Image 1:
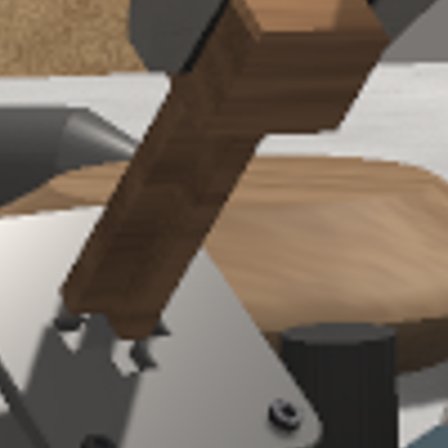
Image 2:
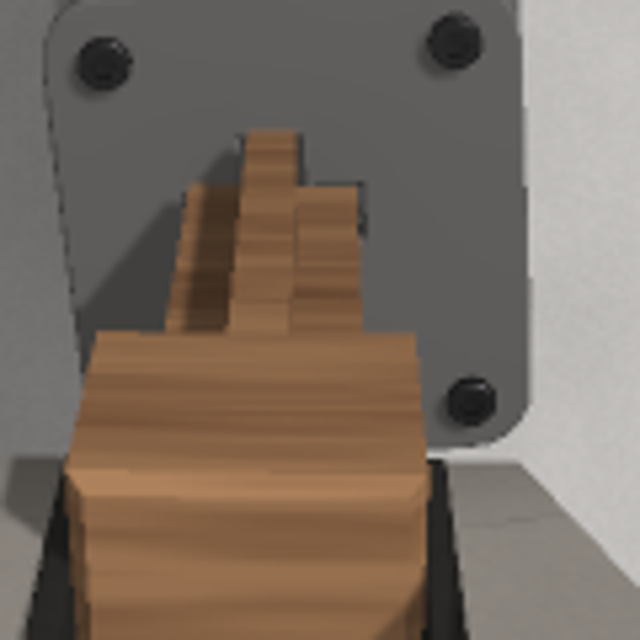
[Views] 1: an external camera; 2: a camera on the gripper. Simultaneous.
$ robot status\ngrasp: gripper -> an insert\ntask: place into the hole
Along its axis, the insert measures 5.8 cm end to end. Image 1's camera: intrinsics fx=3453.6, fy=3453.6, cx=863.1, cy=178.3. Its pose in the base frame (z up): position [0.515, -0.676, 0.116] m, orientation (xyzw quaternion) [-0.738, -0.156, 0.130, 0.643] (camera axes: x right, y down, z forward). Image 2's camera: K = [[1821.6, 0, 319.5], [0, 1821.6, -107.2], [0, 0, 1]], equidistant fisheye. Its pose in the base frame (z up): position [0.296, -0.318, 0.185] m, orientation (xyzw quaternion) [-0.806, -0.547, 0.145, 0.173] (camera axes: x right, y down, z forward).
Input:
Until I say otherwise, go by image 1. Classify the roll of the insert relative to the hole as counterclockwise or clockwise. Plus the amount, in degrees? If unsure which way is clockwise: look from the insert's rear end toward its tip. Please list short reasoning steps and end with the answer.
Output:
Across its tip, its midline runs from x=89, y=260 to x=134, y=340
Matched to the hole, that would run from x=86, y=260 to x=137, y=340
So it's rolled about 4° clockwise
=> Clockwise, 4°
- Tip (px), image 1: x=111, y=300
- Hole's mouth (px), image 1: x=111, y=326
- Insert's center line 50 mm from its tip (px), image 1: x=267, y=23
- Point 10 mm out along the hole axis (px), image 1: x=141, y=274
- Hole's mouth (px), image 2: x=275, y=218
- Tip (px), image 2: x=272, y=207
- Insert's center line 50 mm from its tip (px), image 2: x=252, y=551
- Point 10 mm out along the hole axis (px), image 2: x=272, y=269
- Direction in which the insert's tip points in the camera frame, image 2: [0.00, -0.25, 0.97]
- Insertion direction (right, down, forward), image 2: [0.00, -0.24, 0.97]
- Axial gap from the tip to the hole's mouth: 2.7 mm
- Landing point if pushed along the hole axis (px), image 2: x=273, y=194
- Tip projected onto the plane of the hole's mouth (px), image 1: x=103, y=314
